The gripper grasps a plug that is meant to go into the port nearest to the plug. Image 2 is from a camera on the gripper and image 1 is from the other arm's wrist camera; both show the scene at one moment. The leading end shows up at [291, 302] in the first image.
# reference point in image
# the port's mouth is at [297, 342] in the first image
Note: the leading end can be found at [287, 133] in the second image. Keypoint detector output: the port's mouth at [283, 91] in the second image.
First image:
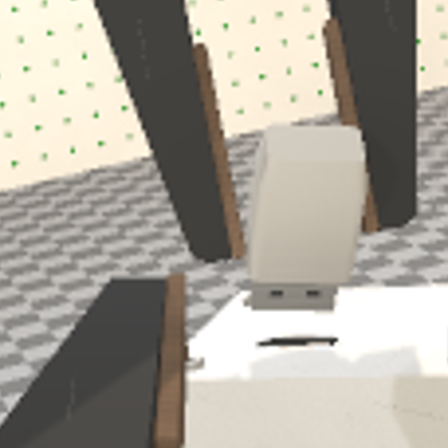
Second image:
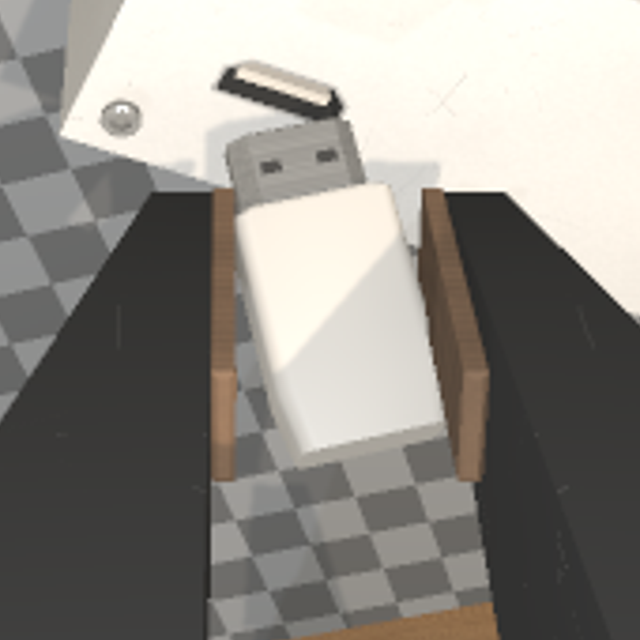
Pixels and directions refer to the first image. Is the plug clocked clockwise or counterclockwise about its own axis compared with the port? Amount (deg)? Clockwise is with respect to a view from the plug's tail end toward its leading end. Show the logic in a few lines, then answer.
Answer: Across its leading end, its midline runs from [250, 301] to [332, 303]
Matched to the port, that would run from [252, 290] to [330, 315]
So it's rolled about 23° counterclockwise
So: 23° counterclockwise
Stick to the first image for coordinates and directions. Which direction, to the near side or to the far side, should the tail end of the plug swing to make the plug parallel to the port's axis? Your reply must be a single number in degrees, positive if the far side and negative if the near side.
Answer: 28
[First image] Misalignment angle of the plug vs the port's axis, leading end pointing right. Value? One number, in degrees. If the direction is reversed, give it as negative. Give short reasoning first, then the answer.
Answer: Leading end at [291, 302]
30 mm back along its center line: [311, 166]
If it were straight, that would be at [262, 130]
The difference has a component of 41.5 px right
At about 6.23 px/mm, that's 41.5 / 6.23 = 6.7 mm
Its tail end leans asin(6.7 / 30) = 13° that way, so its leading end points left
So: -13
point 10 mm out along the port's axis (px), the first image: [288, 286]
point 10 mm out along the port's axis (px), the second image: [287, 150]
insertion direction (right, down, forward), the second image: [-0.02, -0.61, 0.79]
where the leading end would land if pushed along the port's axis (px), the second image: [284, 91]
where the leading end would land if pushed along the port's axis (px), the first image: [298, 342]
